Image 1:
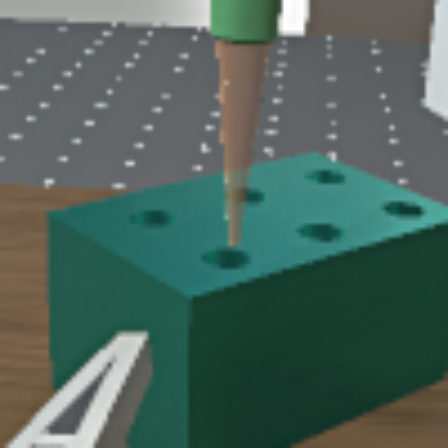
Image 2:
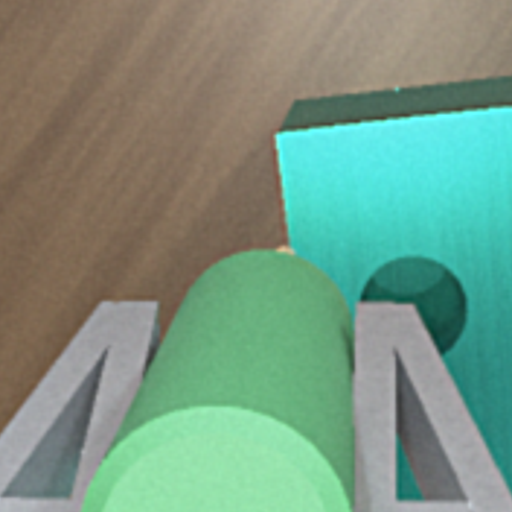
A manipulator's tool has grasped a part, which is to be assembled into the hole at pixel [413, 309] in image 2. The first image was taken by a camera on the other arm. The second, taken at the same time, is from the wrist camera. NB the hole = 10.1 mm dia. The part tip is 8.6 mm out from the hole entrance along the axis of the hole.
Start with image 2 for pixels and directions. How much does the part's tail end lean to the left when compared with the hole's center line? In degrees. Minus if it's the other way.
0
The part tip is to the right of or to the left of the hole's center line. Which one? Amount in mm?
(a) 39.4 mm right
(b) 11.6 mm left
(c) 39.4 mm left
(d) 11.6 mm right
b
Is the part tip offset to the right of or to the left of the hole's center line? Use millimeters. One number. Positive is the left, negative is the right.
+11.6
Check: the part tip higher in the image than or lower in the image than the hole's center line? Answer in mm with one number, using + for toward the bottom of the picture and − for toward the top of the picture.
-6.2
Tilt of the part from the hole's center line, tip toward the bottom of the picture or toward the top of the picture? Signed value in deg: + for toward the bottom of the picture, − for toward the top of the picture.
0
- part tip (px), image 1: (234, 244)
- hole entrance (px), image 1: (226, 258)
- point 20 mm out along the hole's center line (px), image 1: (231, 165)
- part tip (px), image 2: (284, 257)
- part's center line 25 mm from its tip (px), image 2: (273, 302)
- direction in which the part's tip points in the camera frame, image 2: [0.00, -0.15, 0.99]
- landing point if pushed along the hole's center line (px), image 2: (288, 243)
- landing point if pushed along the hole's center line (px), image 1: (232, 285)
